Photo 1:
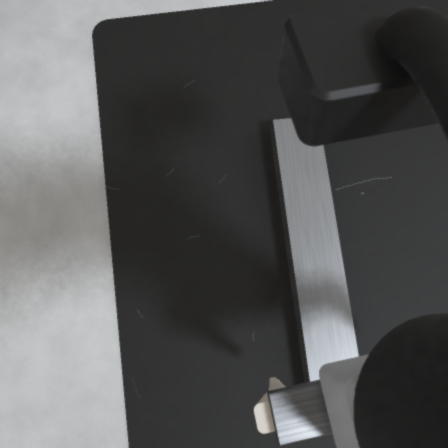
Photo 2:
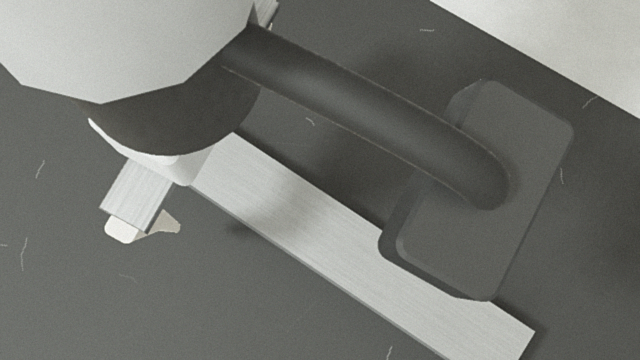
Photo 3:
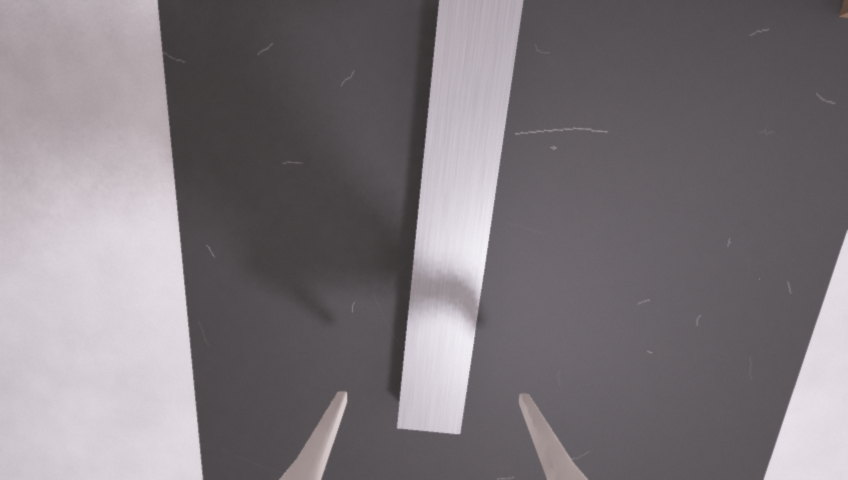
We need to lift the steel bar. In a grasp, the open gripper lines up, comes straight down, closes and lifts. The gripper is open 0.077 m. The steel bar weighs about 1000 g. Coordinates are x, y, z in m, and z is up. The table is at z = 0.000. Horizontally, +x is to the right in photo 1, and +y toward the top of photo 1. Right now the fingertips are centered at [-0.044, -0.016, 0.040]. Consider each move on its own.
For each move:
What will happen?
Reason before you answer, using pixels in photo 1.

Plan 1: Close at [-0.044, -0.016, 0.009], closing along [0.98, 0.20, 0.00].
Open fingertips: [270, 374] and [382, 349]
Their height above the table: 0.009 m
Way in: clear.
The fingers overlap it by 0.011 m from their tips.
Width at the pads: 0.033 m
Once gripped, the pads press on it about 5° from head-on.
Weight: about 1000 g
Center of mass: [314, 260], 0.068 m horizontally from the middle of where it's gripped
That's more twist than the pads can resist.
Answer: It swings in the fingers, since they grip too far from its center of mass.

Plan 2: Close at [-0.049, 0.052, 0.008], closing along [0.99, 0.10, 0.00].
Open fingertips: [259, 266] and [367, 254]
Their height above the table: 0.008 m
Way in: clear.
The fingers overlap it by 0.011 m from their tips.
Width at the pads: 0.033 m
Once gripped, the pads press on it head-on.
Weight: about 1000 g
Center of mass: [314, 260], 0.001 m horizontally from the middle of where it's gripped
The pads can hold that.
Answer: It's held firmly, and lifts cleanly.

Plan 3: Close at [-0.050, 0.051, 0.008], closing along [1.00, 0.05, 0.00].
Open fingertips: [258, 264] and [367, 258]
Their height above the table: 0.008 m
Way in: clear.
The fingers overlap it by 0.011 m from their tips.
Width at the pads: 0.033 m
Once gripped, the pads press on it head-on.
Weight: about 1000 g
Center of mass: [314, 260], 0.001 m horizontally from the middle of where it's gripped
The pads can hold that.
Answer: It's held firmly, and lifts cleanly.

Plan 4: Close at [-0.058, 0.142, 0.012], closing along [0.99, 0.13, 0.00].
Open fingertips: [245, 143] and [347, 131]
Their height above the table: 0.012 m
Way in: clear.
The fingers overlap it by 0.008 m from their tips.
Width at the pads: 0.033 m
Once gripped, the pads press on it head-on.
Weight: about 1000 g
Center of mass: [314, 260], 0.092 m horizontally from the middle of where it's gripped
That's more twist than the pads can resist.
Answer: It swings in the fingers, since they grip too far from its center of mass.

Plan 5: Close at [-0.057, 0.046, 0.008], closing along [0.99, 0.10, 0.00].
Open fingertips: [247, 273] and [356, 262]
Their height above the table: 0.008 m
Way in: clear.
The fingers overlap it by 0.011 m from their tips.
Width at the pads: 0.033 m
Once gripped, the pads press on it head-on.
Weight: about 1000 g
Center of mass: [314, 260], 0.004 m horizontally from the middle of where it's gripped
The pads can hold that.
Answer: It's held firmly, and lifts cleanly.
